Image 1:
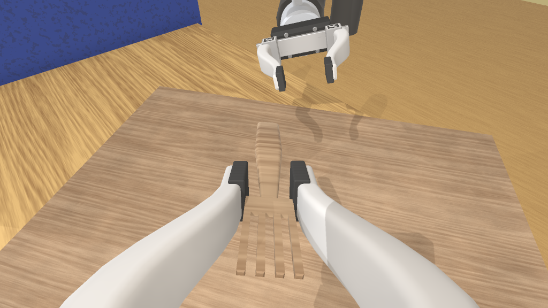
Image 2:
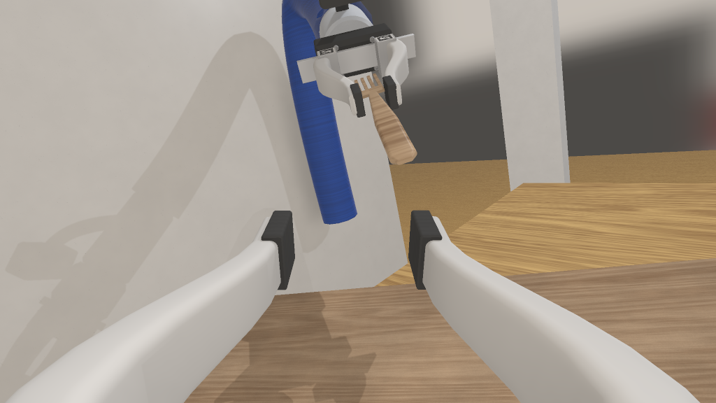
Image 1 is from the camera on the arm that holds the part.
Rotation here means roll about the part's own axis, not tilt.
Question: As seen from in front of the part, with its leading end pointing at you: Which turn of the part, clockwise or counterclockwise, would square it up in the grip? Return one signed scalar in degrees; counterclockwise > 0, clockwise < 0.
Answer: -5
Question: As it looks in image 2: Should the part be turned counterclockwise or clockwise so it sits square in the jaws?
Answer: clockwise
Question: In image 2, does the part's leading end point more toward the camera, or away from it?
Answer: toward
